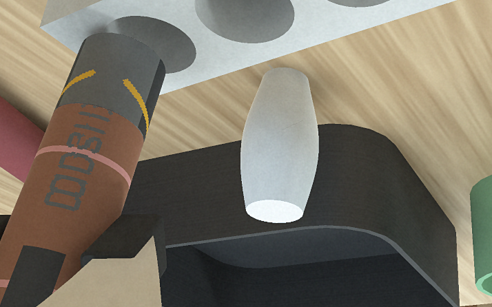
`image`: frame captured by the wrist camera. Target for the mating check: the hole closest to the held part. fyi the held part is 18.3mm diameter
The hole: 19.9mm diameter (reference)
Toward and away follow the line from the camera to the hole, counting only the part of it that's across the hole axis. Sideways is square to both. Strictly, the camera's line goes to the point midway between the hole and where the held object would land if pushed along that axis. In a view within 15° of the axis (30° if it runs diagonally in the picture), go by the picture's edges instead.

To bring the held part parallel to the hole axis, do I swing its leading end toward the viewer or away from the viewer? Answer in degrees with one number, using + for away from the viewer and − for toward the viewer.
-1

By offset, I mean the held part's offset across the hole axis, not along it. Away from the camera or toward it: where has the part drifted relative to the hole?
Away from it

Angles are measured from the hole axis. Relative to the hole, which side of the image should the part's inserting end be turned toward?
Left

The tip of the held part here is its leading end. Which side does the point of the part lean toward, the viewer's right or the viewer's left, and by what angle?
The viewer's right, 6°

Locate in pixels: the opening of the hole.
[150, 46]

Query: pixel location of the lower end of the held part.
[124, 60]

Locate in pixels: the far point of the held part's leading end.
[120, 83]

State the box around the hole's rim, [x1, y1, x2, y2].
[102, 15, 196, 73]

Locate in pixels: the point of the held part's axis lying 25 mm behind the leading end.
[88, 157]

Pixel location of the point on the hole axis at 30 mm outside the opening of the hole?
[125, 169]

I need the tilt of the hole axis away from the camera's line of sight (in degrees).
54°

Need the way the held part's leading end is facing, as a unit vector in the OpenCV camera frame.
[0.13, -0.87, 0.48]

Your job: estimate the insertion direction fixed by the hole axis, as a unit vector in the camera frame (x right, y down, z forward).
[0.05, -0.90, 0.44]

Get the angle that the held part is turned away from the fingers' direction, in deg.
46°

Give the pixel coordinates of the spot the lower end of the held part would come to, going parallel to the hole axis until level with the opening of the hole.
[126, 50]
